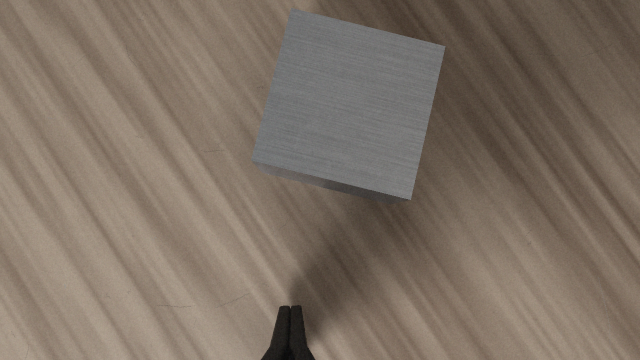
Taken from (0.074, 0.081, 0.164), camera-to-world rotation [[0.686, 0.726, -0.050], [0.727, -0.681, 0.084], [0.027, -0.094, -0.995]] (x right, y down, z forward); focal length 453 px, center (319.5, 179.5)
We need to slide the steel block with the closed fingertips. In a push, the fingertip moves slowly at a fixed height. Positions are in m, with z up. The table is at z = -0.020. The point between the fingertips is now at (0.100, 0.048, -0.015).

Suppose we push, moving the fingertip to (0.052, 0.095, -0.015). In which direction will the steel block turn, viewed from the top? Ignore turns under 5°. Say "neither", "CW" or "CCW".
CW
